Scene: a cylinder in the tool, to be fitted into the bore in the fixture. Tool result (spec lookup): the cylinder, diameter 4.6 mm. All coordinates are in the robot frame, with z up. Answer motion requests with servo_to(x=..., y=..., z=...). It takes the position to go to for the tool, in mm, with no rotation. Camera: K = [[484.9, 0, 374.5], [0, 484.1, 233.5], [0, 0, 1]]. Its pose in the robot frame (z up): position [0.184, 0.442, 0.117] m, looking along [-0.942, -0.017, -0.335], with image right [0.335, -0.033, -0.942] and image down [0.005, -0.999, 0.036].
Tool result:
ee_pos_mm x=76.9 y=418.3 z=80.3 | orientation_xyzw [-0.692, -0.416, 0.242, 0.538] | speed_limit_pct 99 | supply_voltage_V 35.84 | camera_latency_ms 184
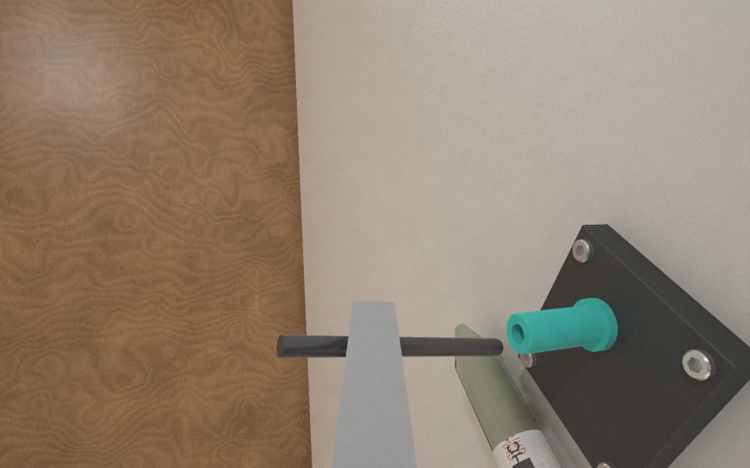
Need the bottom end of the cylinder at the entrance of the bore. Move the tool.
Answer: servo_to(x=73.7, y=420.3, z=72.7)

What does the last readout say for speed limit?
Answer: 99%
